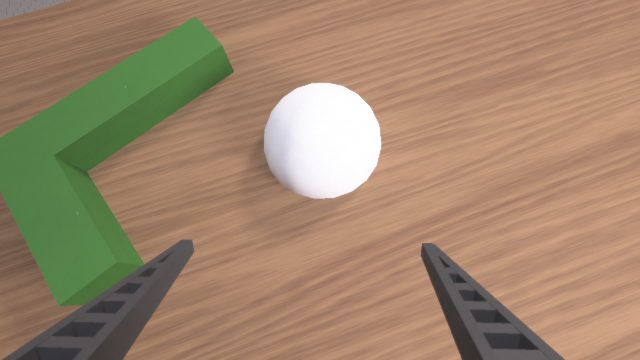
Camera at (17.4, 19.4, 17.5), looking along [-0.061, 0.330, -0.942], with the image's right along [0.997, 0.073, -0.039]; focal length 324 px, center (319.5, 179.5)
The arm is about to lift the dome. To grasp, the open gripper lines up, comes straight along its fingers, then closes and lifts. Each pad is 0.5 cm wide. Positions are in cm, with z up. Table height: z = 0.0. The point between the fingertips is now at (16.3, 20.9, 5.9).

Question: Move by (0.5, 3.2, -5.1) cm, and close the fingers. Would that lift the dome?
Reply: No.

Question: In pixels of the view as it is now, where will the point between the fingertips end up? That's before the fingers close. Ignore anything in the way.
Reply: (327, 199)
